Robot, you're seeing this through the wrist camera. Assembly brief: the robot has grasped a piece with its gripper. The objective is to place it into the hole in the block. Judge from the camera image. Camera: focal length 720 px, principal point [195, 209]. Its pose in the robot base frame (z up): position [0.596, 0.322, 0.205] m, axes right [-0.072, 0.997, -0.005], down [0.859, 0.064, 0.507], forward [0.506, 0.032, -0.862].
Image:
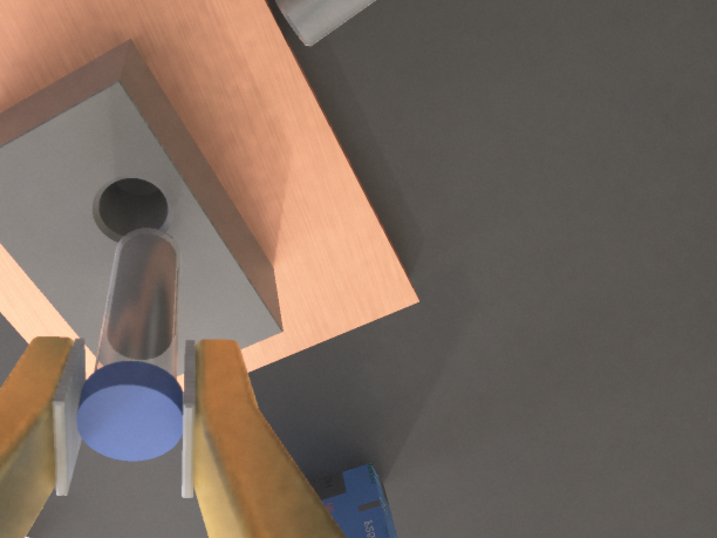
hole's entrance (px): [133, 211]
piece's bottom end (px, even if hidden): [148, 253]
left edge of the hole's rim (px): [98, 207]
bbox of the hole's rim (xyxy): [98, 181, 167, 240]
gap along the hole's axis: 8.9 mm
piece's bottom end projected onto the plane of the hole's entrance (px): [150, 234]
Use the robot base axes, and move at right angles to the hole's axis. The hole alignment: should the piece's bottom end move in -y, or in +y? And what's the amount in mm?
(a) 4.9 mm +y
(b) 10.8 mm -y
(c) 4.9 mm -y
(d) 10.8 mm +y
c
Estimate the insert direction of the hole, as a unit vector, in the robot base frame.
[0.00, 0.00, -1.00]
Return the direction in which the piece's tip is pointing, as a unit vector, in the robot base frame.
[0.00, 0.00, -1.00]
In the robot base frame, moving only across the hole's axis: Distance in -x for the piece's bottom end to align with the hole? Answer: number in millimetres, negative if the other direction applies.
6.7
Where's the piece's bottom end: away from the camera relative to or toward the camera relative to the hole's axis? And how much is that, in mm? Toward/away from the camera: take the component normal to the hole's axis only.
away, 6.3 mm
